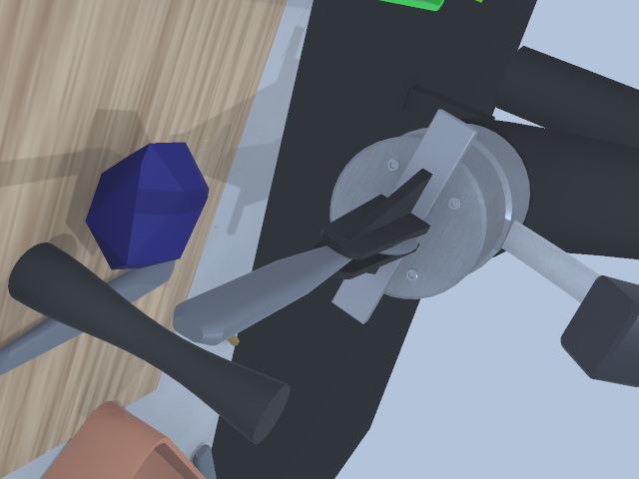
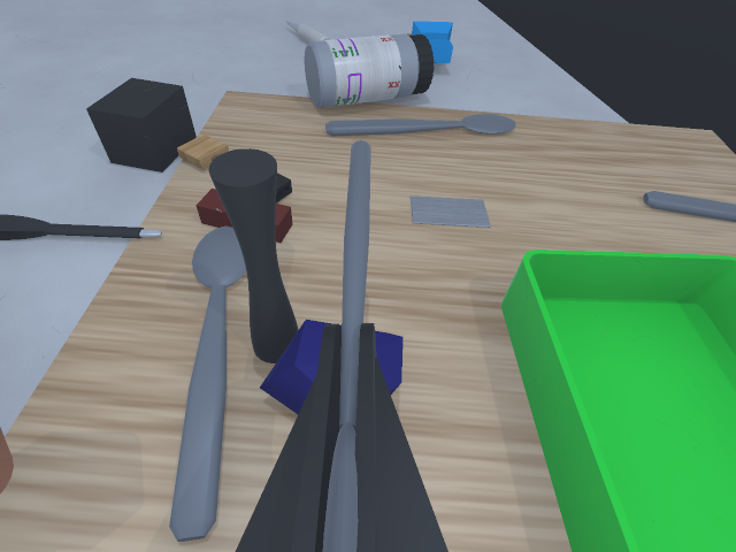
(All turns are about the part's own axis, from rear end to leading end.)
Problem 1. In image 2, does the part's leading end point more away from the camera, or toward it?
Away
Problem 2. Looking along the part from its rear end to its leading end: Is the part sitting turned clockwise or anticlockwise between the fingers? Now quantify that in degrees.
Clockwise, 7°
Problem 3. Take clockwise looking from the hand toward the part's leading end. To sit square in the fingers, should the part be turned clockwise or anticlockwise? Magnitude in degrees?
Anticlockwise, 7°
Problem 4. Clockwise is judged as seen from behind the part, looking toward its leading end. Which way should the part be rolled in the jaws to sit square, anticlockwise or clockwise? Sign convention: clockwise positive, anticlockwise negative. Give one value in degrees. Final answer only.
-7
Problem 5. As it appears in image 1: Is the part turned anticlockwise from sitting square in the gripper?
Yes
